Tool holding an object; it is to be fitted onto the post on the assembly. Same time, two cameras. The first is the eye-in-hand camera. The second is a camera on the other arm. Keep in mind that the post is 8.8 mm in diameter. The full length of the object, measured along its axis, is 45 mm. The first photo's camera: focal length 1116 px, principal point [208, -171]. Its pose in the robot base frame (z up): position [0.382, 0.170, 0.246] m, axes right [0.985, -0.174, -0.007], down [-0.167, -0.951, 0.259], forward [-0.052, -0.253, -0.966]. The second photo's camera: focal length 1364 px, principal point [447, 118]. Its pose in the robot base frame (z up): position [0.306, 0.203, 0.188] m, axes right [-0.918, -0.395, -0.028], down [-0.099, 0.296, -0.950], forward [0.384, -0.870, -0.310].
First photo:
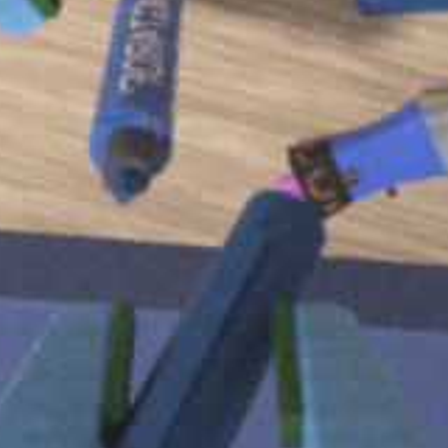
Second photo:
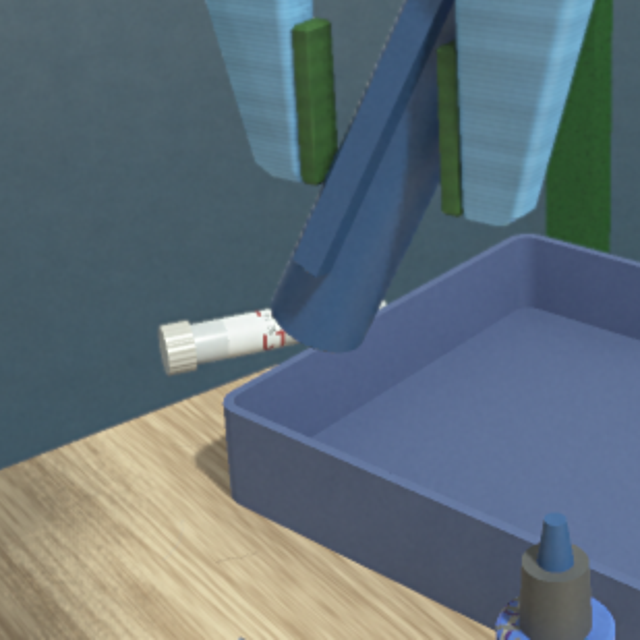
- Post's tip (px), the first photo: [123, 197]
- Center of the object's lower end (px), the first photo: [285, 223]
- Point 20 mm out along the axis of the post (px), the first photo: [111, 282]
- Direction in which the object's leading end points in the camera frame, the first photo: [0.41, -0.39, 0.83]
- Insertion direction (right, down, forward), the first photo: [0.01, -0.26, 0.97]
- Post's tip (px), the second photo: [555, 519]
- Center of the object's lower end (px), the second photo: [316, 322]
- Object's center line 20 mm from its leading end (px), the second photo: [385, 173]
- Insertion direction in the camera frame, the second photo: [0.03, 0.95, 0.31]
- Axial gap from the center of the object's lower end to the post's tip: 25 mm
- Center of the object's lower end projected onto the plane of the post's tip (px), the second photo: [328, 513]
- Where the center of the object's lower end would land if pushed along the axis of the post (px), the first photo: [275, 124]
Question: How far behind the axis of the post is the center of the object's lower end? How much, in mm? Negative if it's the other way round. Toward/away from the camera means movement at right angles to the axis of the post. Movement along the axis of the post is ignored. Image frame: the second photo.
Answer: 3
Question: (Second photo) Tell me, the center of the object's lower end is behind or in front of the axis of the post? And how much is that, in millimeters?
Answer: 3 mm behind
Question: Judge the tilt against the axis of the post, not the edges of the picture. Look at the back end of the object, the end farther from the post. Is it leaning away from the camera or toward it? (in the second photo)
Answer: Toward it
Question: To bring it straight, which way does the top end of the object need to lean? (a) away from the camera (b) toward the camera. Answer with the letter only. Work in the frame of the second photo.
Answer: a
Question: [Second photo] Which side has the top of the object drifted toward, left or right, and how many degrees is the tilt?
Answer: Right, 25°
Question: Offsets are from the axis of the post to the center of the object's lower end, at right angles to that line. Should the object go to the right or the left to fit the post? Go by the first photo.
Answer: It should go to the left.
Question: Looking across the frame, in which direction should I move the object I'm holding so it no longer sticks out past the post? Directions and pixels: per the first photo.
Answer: To the left.
